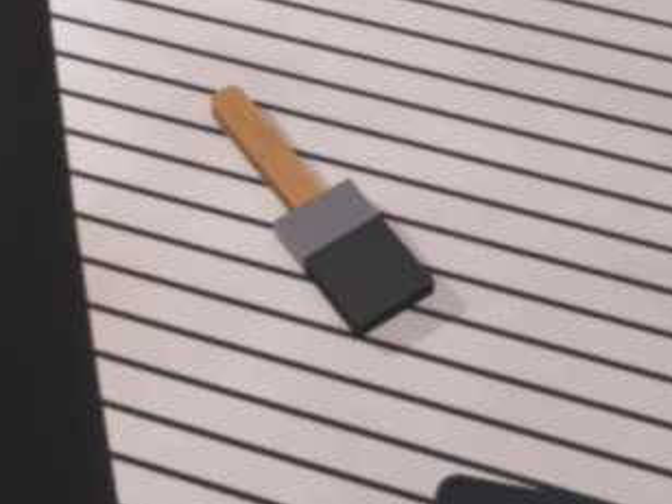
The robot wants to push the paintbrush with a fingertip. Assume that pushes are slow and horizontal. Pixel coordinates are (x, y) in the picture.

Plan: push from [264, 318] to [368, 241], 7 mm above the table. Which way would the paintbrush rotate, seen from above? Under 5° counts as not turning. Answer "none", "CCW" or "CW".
CCW
